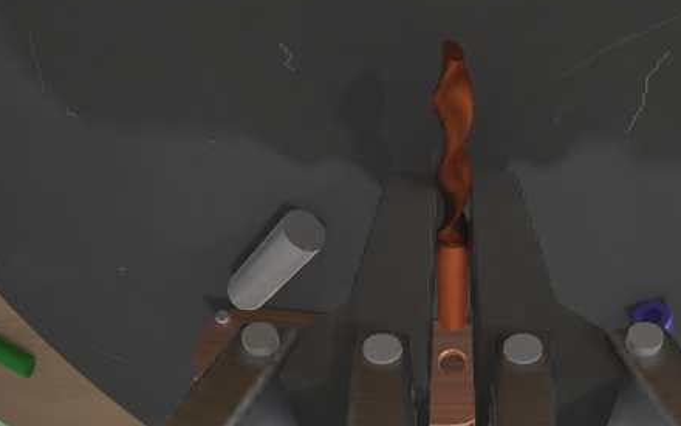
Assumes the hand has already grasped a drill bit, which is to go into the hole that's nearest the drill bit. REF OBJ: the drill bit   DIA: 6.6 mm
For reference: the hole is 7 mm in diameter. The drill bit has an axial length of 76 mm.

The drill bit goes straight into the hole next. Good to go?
Yes. It's lined up and straight, so push it straight in.

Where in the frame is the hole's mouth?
(452, 361)

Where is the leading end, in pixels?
(452, 320)

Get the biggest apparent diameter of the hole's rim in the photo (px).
26

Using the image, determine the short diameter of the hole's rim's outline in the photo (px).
22

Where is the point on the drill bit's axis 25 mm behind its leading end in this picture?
(452, 260)

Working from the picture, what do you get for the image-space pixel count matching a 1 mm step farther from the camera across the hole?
3.1

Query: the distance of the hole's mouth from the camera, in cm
15.7 cm

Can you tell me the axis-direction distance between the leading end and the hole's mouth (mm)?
23

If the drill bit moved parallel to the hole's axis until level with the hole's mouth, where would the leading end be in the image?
(452, 361)

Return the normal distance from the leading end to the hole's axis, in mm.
0

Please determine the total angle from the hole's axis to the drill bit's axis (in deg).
0.2
